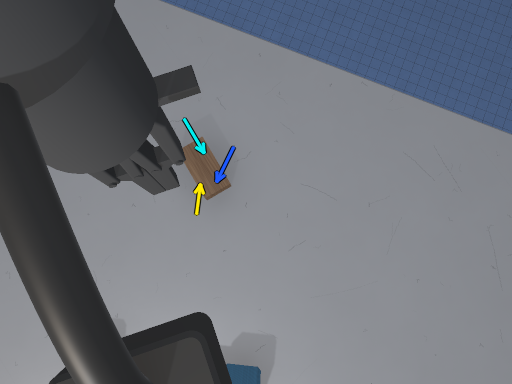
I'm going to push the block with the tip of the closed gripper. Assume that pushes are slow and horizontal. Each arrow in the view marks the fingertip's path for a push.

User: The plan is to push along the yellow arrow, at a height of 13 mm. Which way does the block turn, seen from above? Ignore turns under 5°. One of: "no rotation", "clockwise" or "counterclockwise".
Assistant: counterclockwise
